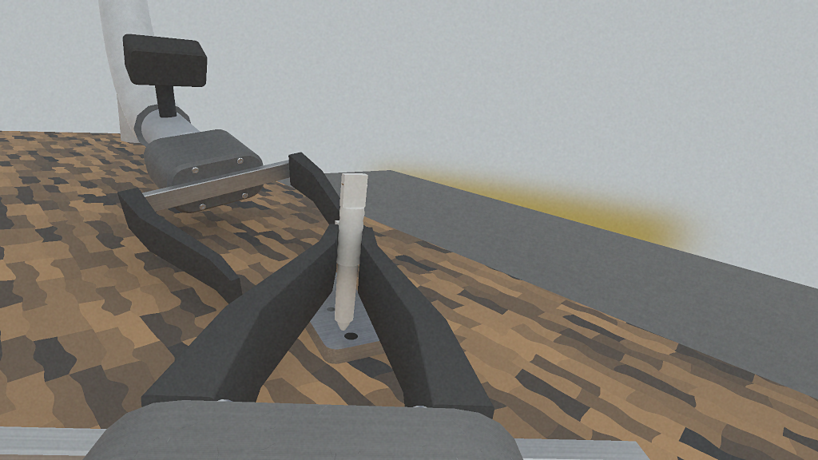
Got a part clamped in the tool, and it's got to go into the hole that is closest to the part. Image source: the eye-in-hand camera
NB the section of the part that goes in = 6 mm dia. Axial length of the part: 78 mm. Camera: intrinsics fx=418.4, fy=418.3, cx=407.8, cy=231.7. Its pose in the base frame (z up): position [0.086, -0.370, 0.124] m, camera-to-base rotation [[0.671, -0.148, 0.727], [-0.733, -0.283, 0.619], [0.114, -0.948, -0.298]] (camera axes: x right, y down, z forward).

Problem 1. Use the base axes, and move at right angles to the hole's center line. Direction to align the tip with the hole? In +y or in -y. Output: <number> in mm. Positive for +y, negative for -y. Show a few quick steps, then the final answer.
Move right ≈ 4.2 mm, along [0.74, -0.67, 0.00]
Move away from the camera ≈ 0.7 mm, along [0.67, 0.74, 0.00]
y: 4.2 × -0.67 + 0.7 × 0.74 = -2.3 mm
Answer: -2.3
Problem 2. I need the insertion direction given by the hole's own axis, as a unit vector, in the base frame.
[0.00, 0.00, -1.00]
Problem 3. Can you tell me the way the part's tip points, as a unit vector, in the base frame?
[0.00, 0.00, -1.00]
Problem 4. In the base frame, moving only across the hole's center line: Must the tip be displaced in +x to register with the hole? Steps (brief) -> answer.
Move right ≈ 4.2 mm, along [0.74, -0.67, 0.00]
Move away from the camera ≈ 0.7 mm, along [0.67, 0.74, 0.00]
x: 4.2 × 0.74 + 0.7 × 0.67 = 3.6 mm
Answer: yes
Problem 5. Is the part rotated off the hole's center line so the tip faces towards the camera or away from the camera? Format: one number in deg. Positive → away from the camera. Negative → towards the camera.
0
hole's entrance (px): (351, 336)
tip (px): (343, 329)
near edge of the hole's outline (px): (350, 339)
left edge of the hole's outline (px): (344, 335)
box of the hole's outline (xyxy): [344, 332, 357, 339]
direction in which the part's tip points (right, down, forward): [-0.11, 0.95, 0.30]
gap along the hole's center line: 4.1 mm
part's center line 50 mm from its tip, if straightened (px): (350, 233)
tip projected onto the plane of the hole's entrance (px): (342, 336)
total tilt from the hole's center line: 0°
